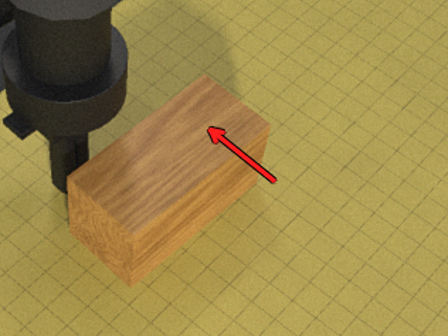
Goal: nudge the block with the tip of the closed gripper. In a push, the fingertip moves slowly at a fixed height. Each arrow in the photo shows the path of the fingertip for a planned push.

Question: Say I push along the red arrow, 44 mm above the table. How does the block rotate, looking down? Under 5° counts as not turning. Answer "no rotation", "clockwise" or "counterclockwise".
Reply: counterclockwise
